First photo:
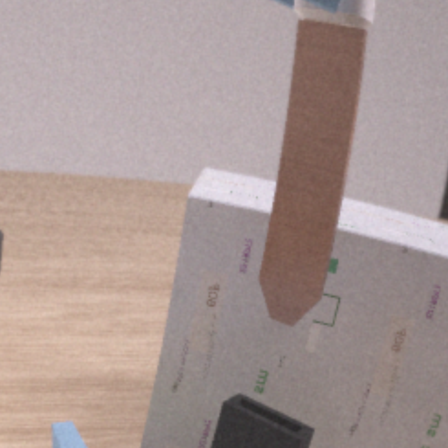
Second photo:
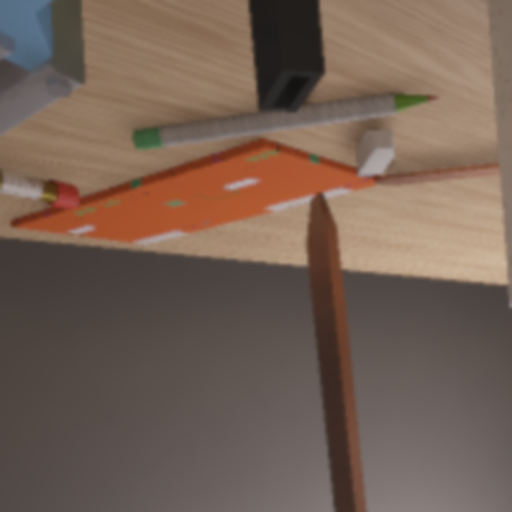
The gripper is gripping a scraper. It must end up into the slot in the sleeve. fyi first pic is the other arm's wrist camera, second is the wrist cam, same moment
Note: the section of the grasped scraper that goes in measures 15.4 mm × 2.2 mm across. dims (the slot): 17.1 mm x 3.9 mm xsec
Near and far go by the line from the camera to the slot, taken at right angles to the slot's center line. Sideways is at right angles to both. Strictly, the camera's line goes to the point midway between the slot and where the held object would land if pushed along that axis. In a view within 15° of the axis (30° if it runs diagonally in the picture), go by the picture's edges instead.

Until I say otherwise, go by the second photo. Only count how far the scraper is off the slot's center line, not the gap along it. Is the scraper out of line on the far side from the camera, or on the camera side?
On the camera side, 2.9 mm.

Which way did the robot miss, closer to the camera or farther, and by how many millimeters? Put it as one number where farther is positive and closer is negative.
-2.9 mm

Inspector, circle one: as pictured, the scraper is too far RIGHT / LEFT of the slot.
Right

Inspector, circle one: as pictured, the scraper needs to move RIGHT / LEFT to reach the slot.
Left

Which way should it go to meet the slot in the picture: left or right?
Left
